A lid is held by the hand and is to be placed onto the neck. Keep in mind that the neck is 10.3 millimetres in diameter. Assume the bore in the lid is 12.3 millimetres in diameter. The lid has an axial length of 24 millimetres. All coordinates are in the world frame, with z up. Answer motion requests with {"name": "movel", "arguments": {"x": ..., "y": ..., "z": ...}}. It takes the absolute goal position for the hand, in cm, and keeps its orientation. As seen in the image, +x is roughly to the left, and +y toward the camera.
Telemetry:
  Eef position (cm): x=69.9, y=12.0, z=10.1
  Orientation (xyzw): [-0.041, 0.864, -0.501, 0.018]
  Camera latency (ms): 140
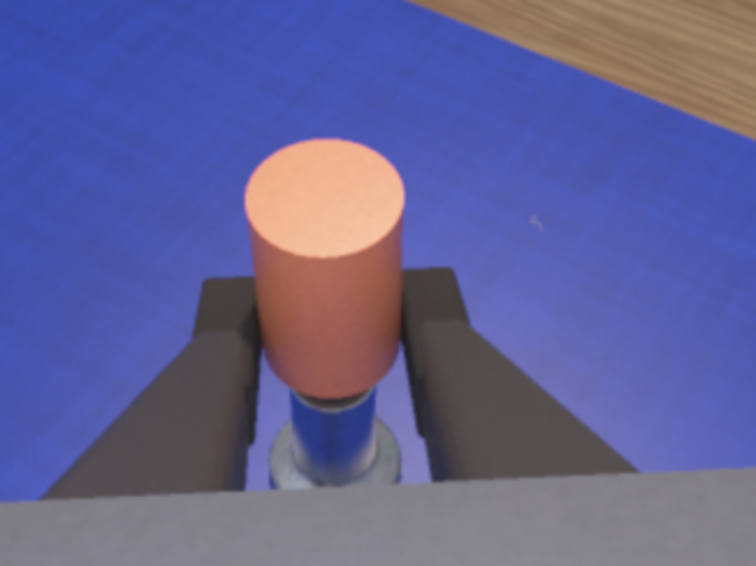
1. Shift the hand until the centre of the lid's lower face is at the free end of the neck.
{"name": "movel", "arguments": {"x": 69.9, "y": 12.0, "z": 9.4}}
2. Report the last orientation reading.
[-0.041, 0.864, -0.501, 0.018]
